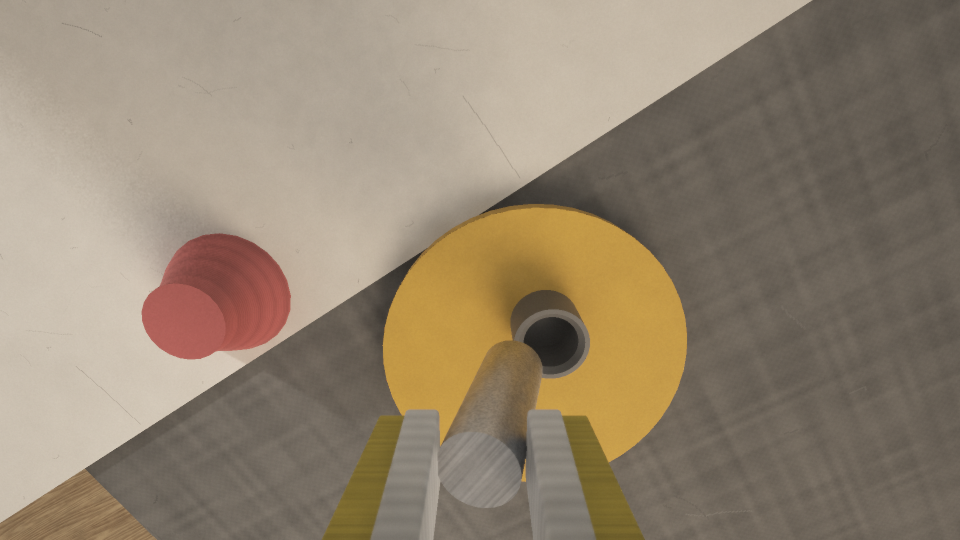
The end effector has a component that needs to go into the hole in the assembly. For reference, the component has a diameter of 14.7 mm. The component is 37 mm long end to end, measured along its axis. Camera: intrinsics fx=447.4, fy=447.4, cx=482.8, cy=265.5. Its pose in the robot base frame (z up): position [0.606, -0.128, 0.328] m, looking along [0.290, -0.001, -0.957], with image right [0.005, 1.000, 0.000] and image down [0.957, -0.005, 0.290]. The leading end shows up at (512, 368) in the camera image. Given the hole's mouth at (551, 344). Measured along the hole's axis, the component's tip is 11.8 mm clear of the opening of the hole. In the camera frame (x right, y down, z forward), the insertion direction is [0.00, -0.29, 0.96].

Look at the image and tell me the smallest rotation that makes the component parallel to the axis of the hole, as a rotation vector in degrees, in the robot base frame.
[-13, 2, 0]

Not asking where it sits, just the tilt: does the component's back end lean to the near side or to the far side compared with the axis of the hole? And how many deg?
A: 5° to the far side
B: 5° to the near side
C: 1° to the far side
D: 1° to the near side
B

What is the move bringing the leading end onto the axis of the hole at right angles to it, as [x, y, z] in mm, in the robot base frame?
[-0.3, 11.3, 0.0]

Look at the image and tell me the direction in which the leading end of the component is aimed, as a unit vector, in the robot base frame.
[0.04, 0.22, -0.98]

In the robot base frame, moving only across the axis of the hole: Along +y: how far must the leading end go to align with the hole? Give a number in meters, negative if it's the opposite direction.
+0.011

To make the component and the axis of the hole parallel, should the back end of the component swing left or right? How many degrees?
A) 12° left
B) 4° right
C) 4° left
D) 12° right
D

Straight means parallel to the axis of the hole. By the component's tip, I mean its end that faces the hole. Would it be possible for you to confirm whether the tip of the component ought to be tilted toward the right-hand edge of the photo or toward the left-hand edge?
It ought to be tilted toward the left-hand edge.
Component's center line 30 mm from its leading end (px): (486, 443)
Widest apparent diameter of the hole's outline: 56 px
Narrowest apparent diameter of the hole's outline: 50 px
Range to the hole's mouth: 12.4 cm
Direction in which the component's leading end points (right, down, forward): [0.22, -0.24, 0.95]
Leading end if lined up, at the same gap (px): (558, 366)
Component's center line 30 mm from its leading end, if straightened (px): (523, 452)
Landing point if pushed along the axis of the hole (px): (509, 345)
